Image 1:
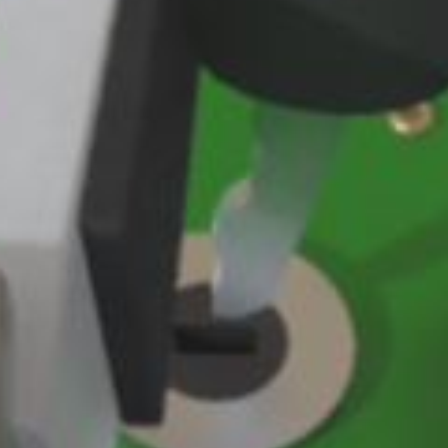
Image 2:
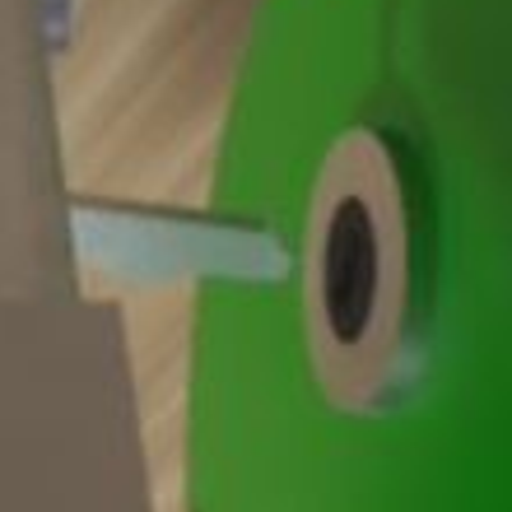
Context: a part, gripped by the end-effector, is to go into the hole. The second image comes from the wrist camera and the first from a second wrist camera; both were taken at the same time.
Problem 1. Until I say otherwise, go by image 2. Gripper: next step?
Swing the part's rear end 5° down in the image and 10° away from the camera, pivoting on its leading end. Twist it 2° counterclockwise, as seen from its rear end. Shift the part 0.0005 m down in the image and 0.0006 m away from the camera. Then push it straight in.
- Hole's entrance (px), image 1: [215, 340]
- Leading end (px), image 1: [225, 304]
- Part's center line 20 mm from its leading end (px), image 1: [276, 167]
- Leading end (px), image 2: [283, 261]
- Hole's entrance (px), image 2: [348, 269]
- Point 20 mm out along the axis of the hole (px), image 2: [106, 261]
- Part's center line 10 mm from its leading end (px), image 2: [169, 246]
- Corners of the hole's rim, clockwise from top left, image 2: [353, 224], [363, 244], [344, 315], [334, 293]
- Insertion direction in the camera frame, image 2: [1.00, 0.04, 0.07]
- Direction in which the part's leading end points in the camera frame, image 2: [0.96, 0.12, 0.24]
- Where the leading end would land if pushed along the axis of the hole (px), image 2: [351, 263]
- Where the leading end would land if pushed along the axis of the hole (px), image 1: [224, 342]
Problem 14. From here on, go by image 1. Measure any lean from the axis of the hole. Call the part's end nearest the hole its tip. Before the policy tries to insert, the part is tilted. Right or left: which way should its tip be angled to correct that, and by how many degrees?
Right, 10 degrees
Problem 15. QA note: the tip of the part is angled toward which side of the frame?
Left
